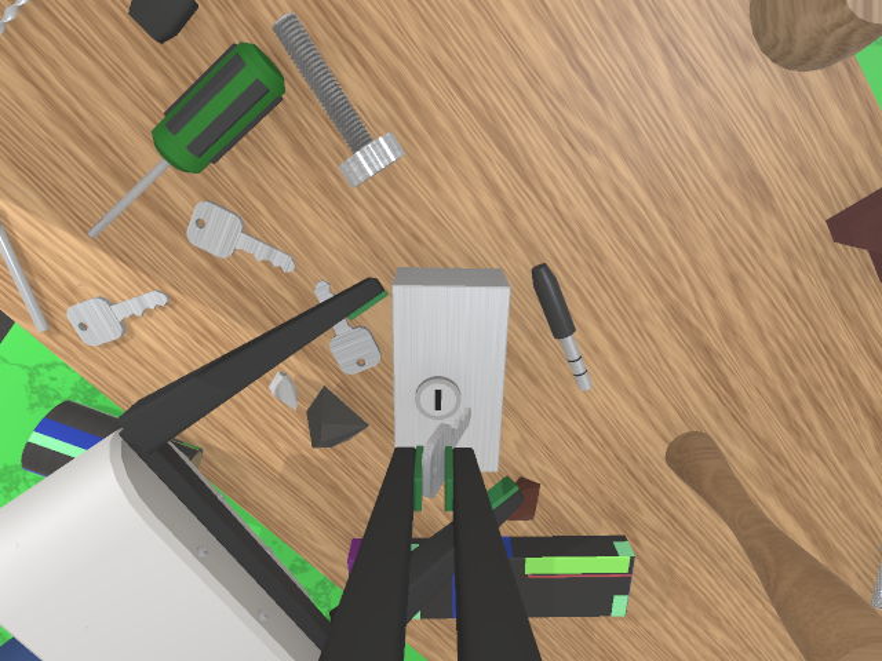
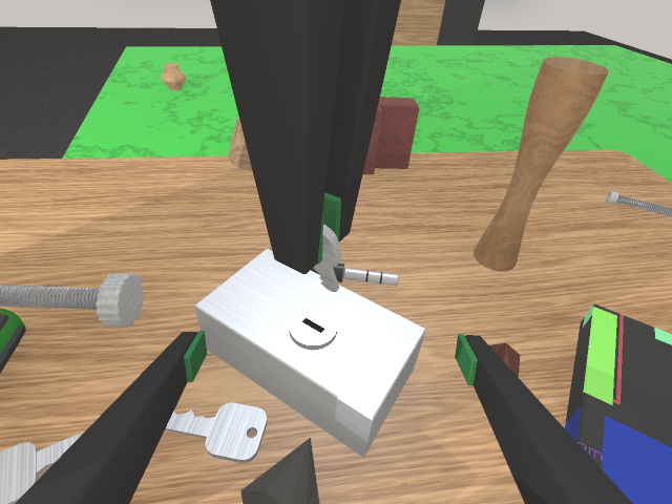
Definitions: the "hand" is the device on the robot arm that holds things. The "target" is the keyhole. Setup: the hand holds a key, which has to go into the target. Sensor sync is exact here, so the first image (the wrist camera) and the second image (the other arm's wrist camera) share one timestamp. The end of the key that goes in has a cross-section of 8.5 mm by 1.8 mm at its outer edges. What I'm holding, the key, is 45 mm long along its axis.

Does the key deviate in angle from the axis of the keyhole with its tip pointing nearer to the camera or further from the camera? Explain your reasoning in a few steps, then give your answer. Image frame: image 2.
Tip at x=330, y=288
10 mm back along its center line: x=325, y=276
If it were straight, that would be at x=331, y=269
The difference has a component of 5.3 px nearer to the camera
At about 1.9 px/mm, that's 5.3 / 1.9 = 2.8 mm
Its tail end leans asin(2.8 / 10) = 16° that way, so its tip points further from the camera
Final answer: Further

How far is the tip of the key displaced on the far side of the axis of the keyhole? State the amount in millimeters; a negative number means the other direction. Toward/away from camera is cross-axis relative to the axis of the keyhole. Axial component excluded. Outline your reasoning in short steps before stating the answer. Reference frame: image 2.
Image 2: tip at x=330, y=288, keyhole at x=313, y=325
Image 1: tip at x=469, y=411, keyhole at x=438, y=399
Let g be the gap along the axis, d the offset away from image 2's camera, and s the offset to the right in image 2
s ≈ 5.9 mm
In image 2 it looks 14.1 mm out along the axis: 0.62 g + 0.79 d - 0.02 s = 14.1
In image 1 it looks 4.3 mm out along the axis: 0.47 g - 0.47 d + 0.75 s = 4.3
Solving: g = 9.9 mm, d = 10.2 mm
Final answer: 10.2

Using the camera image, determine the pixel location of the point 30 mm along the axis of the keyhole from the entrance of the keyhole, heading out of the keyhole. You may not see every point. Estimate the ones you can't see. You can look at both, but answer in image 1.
x=438, y=441

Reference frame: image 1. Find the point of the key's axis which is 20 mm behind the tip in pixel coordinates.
x=452, y=437

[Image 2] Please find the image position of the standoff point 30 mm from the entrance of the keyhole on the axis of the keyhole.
x=314, y=268

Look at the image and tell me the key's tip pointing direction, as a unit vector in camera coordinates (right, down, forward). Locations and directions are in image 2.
[0.15, 0.55, 0.82]

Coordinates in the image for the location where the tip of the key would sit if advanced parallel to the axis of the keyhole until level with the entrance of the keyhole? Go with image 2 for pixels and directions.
x=329, y=305

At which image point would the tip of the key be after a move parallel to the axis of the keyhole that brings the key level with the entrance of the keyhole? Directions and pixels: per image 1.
x=467, y=398

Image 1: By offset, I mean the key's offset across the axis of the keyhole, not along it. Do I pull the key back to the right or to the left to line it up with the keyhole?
left

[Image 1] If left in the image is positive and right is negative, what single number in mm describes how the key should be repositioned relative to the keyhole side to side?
+11.9 mm
